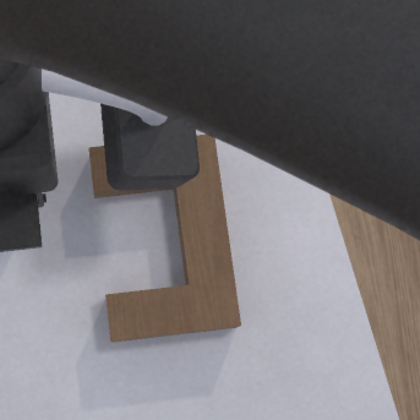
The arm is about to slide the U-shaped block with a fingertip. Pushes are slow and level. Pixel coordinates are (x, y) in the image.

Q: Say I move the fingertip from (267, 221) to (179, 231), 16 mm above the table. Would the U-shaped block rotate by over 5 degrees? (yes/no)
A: no
